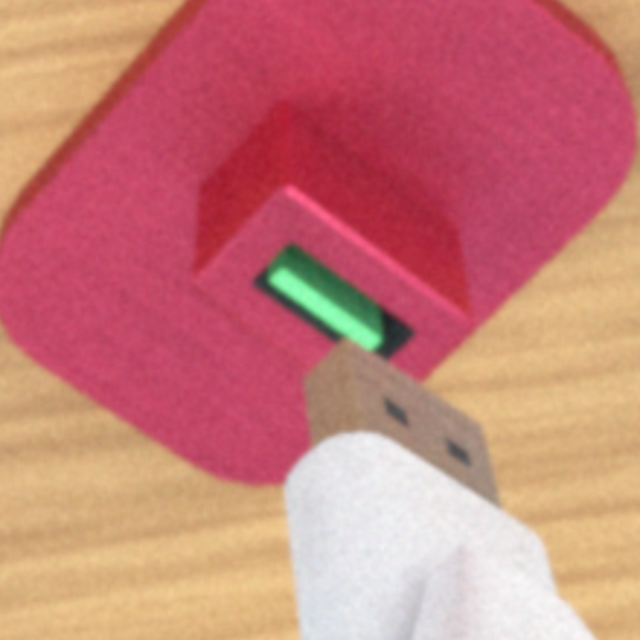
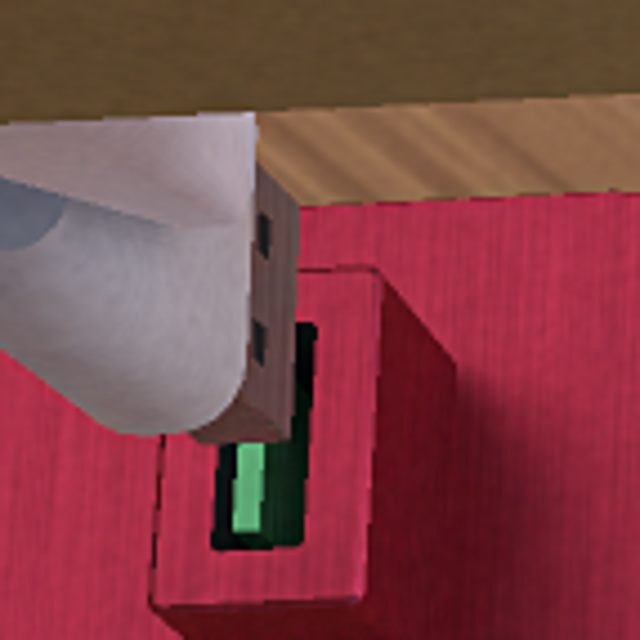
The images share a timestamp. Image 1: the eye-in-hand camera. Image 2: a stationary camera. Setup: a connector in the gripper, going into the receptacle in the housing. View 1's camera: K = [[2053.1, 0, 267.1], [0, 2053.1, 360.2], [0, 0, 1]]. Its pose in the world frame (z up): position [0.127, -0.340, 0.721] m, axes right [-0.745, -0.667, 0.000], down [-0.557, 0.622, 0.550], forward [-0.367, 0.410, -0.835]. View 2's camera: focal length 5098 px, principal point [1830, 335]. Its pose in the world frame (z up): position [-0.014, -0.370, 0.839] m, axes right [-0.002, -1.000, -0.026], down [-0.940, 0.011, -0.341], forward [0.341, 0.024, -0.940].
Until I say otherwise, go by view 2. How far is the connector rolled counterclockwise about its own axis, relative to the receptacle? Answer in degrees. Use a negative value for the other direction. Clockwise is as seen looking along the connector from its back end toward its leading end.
0

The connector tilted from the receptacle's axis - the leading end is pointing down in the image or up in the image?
up

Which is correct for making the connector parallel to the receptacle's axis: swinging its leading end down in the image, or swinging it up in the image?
down

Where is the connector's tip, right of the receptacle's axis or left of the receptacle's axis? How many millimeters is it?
right, 4.8 mm

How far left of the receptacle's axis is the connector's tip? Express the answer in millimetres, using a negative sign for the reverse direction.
-4.8
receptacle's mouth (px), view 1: [334, 307]
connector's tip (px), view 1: [393, 401]
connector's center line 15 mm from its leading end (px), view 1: [422, 553]
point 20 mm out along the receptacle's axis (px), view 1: [342, 471]
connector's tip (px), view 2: [250, 324]
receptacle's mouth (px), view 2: [264, 436]
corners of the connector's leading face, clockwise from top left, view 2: [209, 207], [302, 203], [292, 442], [198, 446]
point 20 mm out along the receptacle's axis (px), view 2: [132, 300]
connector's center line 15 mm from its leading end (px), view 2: [148, 232]
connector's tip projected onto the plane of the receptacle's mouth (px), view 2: [356, 438]
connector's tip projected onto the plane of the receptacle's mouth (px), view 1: [381, 267]

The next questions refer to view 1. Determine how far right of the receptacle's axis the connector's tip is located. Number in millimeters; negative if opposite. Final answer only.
3.6

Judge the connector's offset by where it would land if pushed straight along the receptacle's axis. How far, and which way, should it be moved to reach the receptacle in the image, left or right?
3.6 mm left
